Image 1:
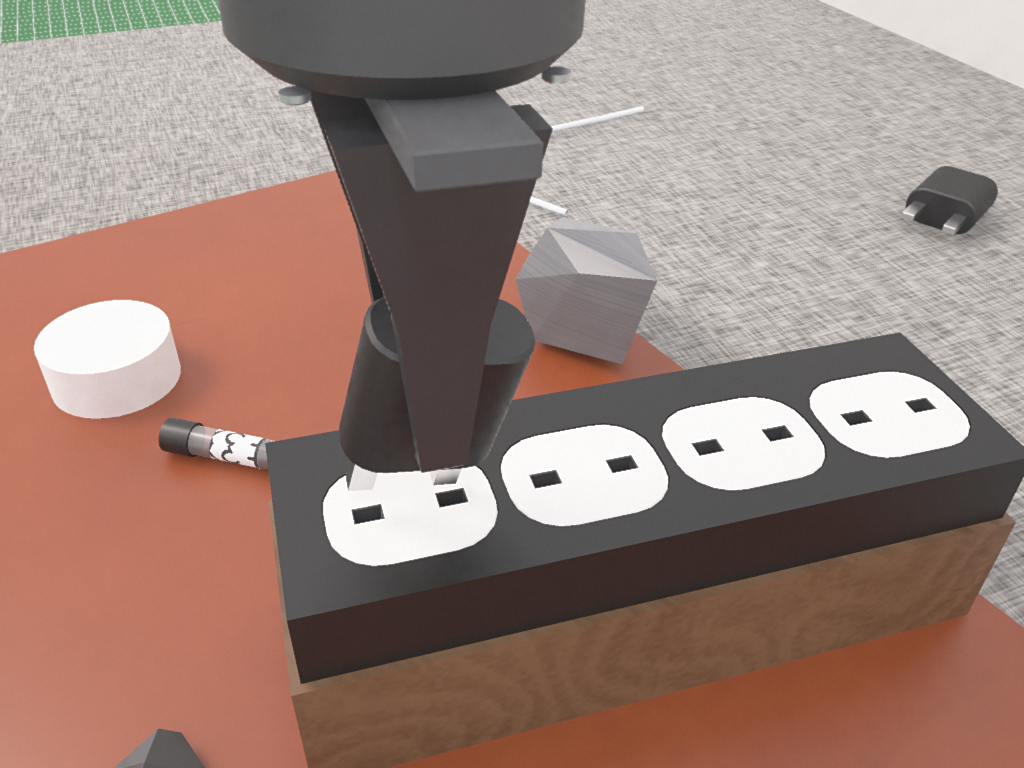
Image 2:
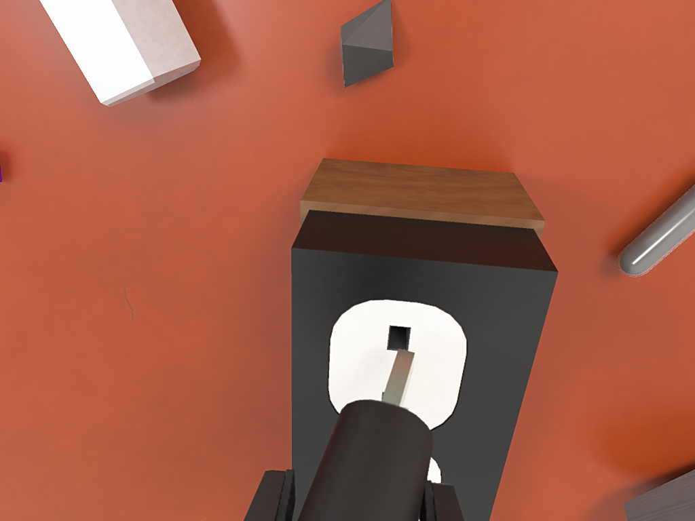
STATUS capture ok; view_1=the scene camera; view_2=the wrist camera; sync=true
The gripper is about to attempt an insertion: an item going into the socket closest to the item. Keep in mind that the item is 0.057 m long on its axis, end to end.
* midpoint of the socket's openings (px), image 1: (410, 505)
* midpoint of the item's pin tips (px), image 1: (401, 482)
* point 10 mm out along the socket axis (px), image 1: (408, 478)
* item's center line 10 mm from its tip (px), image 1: (409, 458)
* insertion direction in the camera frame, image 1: [-0.02, 0.78, 0.62]
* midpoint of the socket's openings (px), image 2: (394, 372)
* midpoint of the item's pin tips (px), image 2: (403, 386)
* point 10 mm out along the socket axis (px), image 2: (394, 398)
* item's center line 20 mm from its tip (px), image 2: (383, 457)
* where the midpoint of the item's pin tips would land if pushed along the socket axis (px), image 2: (403, 369)
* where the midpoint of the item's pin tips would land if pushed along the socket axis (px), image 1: (402, 500)
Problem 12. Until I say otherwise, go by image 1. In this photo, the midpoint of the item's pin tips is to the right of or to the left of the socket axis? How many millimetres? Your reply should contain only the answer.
1.8 mm left
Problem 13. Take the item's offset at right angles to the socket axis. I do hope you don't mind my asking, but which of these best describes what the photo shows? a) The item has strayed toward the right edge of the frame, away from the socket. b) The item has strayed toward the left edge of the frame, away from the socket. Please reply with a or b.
b
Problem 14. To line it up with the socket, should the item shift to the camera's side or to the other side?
the camera's side
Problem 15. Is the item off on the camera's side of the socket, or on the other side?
the other side
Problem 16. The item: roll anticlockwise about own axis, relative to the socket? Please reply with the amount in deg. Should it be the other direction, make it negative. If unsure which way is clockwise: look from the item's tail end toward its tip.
1
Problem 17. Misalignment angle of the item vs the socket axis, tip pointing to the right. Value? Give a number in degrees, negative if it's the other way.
-14
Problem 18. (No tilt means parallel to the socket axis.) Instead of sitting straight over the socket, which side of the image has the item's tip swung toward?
Left
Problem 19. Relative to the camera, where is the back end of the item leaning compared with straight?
Toward the camera
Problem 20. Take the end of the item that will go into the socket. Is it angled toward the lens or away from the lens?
Away from the lens
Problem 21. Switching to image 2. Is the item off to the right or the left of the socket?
It's off to the right.
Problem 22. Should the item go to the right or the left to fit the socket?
It should go to the left.
